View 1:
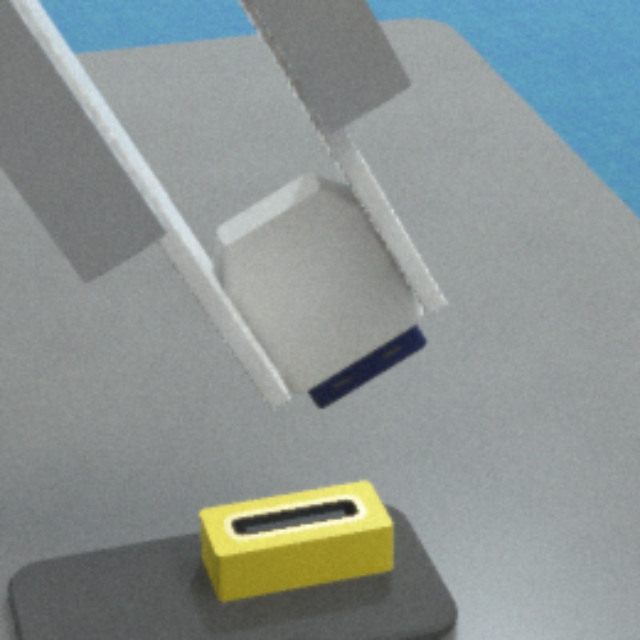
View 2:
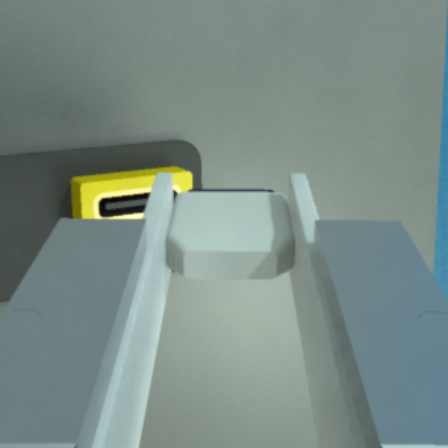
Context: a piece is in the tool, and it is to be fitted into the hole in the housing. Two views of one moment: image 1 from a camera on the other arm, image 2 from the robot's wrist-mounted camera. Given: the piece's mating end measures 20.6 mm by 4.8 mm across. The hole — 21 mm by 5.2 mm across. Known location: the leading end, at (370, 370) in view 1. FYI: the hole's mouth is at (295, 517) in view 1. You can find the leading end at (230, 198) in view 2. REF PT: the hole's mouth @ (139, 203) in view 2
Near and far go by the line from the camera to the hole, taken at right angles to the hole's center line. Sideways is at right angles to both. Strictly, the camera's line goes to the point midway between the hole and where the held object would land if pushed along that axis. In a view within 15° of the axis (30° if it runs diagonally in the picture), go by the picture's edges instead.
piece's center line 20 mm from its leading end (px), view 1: (317, 286)
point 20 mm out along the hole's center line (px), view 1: (292, 410)
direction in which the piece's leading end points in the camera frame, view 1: [0.44, 0.74, 0.51]
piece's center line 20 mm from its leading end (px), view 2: (230, 230)
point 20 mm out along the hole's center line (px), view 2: (170, 220)
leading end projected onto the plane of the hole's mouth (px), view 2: (190, 182)
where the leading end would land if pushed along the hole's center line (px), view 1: (371, 489)
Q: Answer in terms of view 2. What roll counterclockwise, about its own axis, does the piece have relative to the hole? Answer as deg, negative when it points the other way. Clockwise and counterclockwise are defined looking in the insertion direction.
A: 0
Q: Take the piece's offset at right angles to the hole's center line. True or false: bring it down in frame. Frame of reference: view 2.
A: True
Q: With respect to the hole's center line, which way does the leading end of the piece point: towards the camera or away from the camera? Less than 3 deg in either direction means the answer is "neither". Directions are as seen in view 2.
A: away
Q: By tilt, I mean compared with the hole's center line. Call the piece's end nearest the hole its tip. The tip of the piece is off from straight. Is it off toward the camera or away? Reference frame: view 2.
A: away
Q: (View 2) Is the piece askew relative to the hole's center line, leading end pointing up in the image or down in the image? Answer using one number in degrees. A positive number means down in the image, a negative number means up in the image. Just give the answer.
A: -19
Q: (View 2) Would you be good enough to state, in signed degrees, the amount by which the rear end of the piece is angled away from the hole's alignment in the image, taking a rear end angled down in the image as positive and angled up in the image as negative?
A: +19°
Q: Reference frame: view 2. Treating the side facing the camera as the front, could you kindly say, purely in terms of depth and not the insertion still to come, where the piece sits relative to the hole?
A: Behind it
